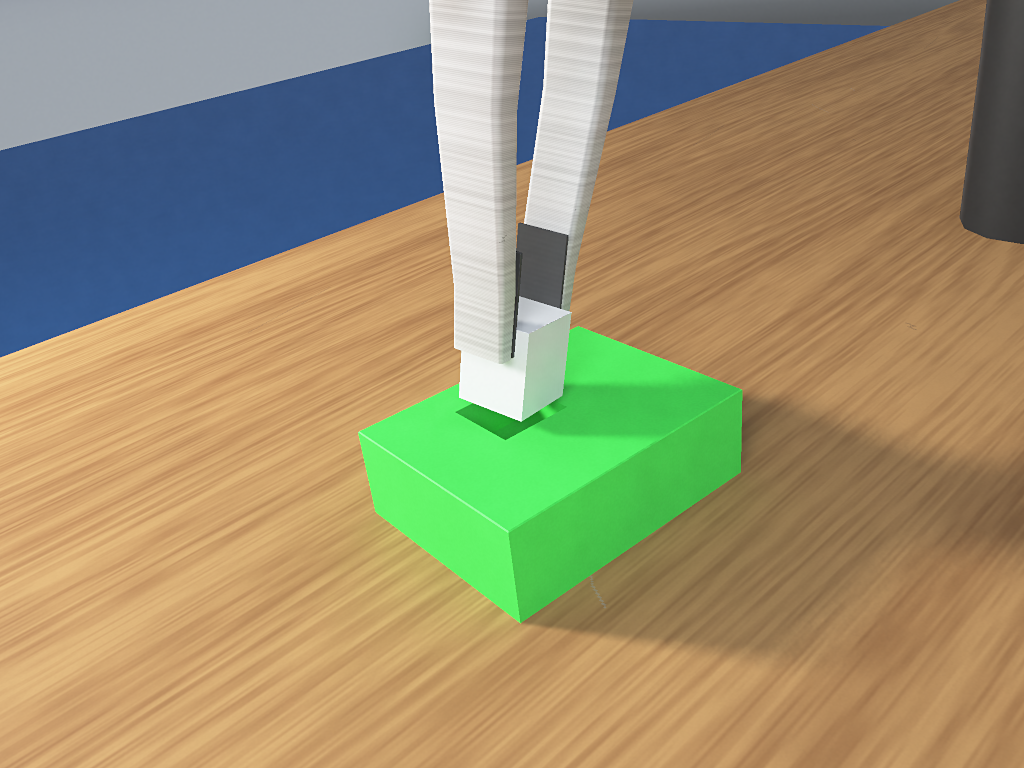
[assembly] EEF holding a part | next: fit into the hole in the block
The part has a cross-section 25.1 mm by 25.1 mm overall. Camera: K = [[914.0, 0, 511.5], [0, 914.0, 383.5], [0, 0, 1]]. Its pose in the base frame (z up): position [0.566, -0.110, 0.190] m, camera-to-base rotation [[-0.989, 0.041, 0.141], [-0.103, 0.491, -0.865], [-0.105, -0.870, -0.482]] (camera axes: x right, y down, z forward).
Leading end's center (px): x=511, y=396
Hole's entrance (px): x=510, y=409
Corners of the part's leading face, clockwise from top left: x=458, y=397, x=502, y=374, x=562, y=395, x=521, y=421
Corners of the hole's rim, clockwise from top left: x=454, y=412, x=515, y=381, x=567, y=406, x=505, y=440
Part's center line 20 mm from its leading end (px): x=515, y=342
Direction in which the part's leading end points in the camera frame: [-0.07, 0.90, 0.43]
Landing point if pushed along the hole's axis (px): x=512, y=407
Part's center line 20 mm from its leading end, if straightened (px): x=504, y=343
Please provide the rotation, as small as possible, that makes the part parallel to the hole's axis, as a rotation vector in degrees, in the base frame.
[-4, 10, 0]
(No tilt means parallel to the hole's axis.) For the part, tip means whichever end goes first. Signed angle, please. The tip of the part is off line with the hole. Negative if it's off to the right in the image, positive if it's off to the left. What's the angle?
10.3°
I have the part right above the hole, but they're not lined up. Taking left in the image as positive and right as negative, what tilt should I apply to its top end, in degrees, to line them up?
10.3°
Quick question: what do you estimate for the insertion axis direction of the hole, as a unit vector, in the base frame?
[0.00, 0.00, -1.00]
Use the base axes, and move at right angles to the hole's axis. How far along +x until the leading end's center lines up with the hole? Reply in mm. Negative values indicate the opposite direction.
0.6
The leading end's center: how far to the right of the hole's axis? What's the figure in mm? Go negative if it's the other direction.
0.7
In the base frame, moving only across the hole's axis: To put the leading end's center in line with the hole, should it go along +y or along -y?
+y
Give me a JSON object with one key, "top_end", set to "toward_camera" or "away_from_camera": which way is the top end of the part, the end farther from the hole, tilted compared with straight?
{"top_end": "away_from_camera"}
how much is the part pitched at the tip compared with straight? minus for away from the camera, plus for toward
+2.6°
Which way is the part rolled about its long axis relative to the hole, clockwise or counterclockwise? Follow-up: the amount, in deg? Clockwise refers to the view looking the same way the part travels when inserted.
Counterclockwise, 15.5 deg
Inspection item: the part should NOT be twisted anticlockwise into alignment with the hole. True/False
True
